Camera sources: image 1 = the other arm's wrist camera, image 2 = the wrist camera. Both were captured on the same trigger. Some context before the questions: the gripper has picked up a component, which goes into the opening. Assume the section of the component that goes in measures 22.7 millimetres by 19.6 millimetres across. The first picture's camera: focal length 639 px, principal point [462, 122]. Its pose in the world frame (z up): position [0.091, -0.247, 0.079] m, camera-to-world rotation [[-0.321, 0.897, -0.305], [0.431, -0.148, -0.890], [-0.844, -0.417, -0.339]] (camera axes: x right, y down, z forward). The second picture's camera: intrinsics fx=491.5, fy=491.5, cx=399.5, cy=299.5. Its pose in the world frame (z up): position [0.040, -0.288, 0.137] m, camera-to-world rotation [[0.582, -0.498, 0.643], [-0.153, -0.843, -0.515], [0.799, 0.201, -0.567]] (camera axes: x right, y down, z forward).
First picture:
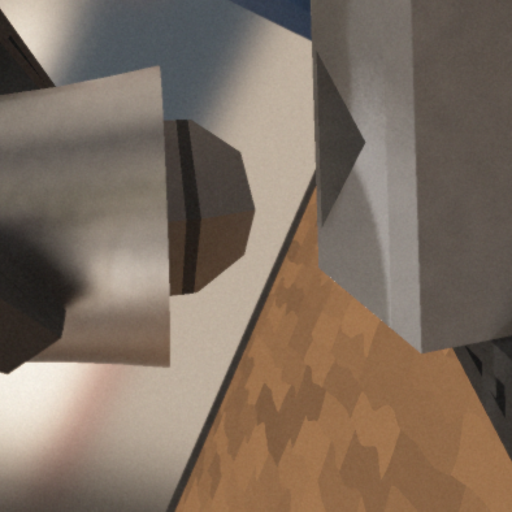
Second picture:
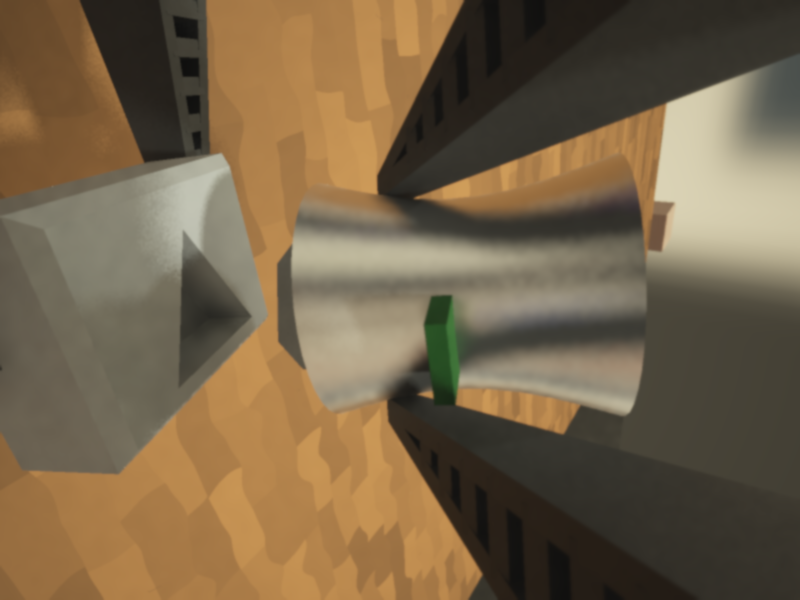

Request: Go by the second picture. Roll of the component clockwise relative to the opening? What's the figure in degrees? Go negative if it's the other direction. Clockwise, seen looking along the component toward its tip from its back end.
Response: -2
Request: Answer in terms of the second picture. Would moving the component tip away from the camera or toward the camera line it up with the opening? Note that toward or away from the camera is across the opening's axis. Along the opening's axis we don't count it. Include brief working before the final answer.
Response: The second picture: tip at [287, 303], opening at [208, 310]
The first picture: tip at [246, 205], opening at [332, 140]
Let g be the gap along the axis, d the offset away from the second picture's camera, and s the offset downward in the second picture
s ≈ -0.7 mm
In the second picture it looks 13.3 mm out along the axis: 0.83 g + 0.56 d = 13.3
In the first picture it looks 7.8 mm across the axis (down is positive): 0.9 d - 0.43 s = 7.8
Solving: g = 10.4 mm, d = 8.3 mm
Answer: Toward
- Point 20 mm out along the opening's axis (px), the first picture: [161, 147]
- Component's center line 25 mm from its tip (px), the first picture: [7, 225]
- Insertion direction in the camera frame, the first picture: [0.90, -0.03, 0.44]
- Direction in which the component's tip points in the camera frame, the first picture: [0.90, -0.03, 0.44]
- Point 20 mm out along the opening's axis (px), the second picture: [319, 306]
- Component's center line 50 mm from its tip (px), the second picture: [578, 290]
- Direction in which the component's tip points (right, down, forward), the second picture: [-0.97, 0.04, 0.22]
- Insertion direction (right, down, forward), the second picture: [-0.97, 0.04, 0.22]
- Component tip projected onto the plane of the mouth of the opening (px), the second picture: [235, 306]
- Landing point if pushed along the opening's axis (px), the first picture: [328, 198]
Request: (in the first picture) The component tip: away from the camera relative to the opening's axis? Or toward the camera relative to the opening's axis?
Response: Away
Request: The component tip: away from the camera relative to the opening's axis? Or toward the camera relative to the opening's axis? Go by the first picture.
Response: Away
